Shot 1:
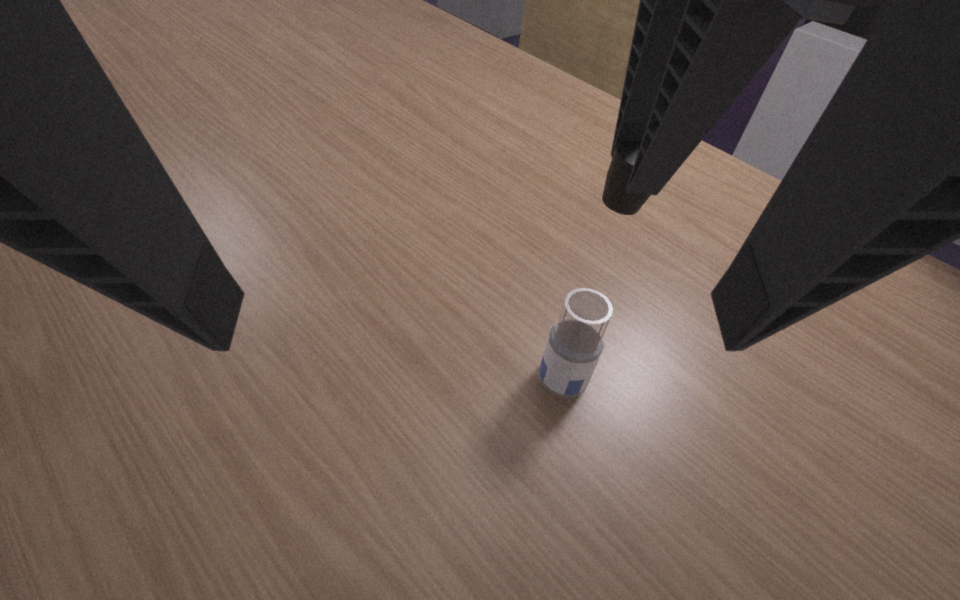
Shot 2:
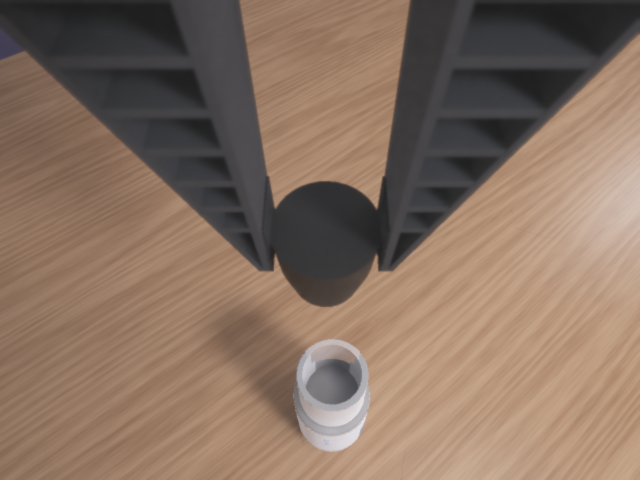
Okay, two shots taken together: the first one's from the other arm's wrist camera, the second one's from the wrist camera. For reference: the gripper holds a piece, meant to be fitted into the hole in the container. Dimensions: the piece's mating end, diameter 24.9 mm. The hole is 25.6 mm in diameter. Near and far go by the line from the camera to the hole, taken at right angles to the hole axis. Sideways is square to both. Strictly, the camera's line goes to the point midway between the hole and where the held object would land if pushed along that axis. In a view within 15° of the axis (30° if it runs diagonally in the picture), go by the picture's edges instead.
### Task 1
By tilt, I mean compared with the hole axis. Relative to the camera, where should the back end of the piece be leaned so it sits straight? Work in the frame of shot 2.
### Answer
Away from the camera
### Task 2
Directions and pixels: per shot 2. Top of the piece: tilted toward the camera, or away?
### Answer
Toward
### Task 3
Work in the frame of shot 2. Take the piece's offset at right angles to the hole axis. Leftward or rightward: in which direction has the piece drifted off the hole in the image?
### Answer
Leftward
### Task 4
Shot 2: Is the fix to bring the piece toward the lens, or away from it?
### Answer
Toward the lens, 3.6 mm.
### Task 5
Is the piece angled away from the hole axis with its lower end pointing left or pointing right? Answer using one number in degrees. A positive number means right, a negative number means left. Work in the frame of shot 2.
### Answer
0
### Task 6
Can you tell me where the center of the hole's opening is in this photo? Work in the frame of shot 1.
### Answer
(588, 305)
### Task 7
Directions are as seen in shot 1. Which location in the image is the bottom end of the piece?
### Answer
(620, 203)
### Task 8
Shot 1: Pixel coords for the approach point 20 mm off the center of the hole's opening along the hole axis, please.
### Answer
(596, 283)
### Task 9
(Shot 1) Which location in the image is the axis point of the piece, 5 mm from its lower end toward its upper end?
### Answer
(624, 195)
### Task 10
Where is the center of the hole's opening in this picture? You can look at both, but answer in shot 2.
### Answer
(332, 373)
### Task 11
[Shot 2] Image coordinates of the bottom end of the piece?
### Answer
(325, 274)
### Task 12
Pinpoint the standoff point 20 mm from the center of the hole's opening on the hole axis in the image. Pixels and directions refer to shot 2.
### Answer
(332, 357)
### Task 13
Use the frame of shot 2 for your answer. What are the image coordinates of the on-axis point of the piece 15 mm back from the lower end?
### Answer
(325, 251)
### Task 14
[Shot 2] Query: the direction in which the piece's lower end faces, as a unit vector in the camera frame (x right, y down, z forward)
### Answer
[0.00, 0.48, 0.88]
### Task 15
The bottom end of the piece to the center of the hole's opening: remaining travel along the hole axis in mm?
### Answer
81.2 mm
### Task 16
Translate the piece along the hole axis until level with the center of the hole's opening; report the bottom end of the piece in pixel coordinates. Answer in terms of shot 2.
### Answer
(326, 365)
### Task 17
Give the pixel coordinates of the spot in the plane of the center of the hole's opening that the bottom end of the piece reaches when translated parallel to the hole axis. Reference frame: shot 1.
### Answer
(583, 308)
